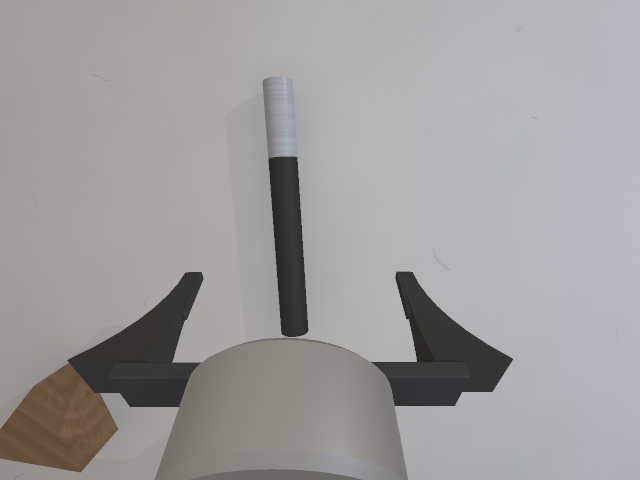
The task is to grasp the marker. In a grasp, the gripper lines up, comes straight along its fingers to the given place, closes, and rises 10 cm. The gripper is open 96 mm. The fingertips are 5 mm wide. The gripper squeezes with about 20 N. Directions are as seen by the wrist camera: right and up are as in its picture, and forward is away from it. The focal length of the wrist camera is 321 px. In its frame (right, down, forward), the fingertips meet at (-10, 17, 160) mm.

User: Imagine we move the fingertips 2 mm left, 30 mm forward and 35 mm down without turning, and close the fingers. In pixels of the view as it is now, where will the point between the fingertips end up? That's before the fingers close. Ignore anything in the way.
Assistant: (298, 327)

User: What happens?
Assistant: It's held firmly, and lifts cleanly.

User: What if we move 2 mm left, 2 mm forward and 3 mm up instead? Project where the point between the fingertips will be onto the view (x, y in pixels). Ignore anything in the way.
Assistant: (295, 269)
